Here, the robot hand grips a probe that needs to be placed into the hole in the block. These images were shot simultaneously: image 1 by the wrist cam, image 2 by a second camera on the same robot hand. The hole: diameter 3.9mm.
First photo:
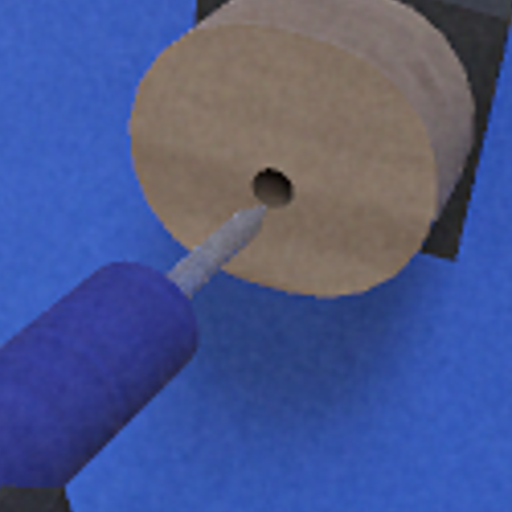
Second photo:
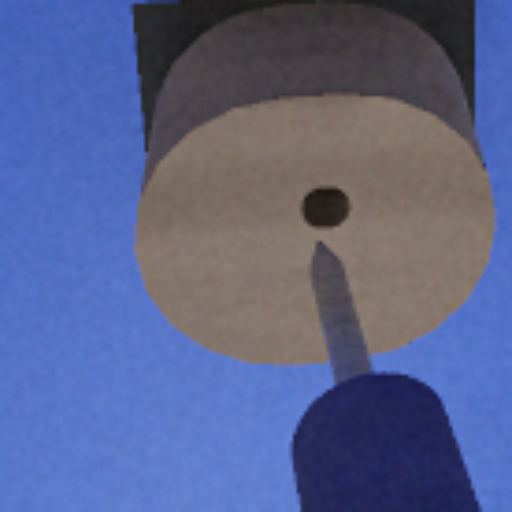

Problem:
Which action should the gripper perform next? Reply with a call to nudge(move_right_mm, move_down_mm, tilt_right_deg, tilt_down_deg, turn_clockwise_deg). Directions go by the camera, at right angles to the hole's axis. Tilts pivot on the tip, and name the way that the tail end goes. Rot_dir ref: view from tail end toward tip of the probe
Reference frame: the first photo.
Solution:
nudge(-0.7, 0.0, 6, -1, 0)
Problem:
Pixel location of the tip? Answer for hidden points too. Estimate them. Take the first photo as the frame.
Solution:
(265, 207)
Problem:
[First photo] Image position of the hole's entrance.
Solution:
(272, 189)
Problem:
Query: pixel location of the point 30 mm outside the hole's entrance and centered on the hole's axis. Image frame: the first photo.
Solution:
(149, 333)
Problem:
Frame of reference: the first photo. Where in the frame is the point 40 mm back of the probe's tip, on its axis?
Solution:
(15, 431)
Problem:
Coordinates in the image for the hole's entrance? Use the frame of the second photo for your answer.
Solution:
(325, 207)
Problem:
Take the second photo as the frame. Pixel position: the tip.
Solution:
(319, 242)
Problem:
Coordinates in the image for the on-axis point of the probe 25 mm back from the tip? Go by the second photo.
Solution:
(377, 465)
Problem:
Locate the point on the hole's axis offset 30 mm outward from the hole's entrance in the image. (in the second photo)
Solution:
(345, 488)
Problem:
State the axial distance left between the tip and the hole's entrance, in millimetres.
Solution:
4.5 mm
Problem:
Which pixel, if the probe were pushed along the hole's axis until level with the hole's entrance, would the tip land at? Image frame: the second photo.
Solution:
(317, 210)
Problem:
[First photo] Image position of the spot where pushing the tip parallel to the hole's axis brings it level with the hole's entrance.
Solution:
(280, 189)
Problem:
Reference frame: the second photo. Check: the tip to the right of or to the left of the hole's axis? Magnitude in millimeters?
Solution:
Left, 0.7 mm
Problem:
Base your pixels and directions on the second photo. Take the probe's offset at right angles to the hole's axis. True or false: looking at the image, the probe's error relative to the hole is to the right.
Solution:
False
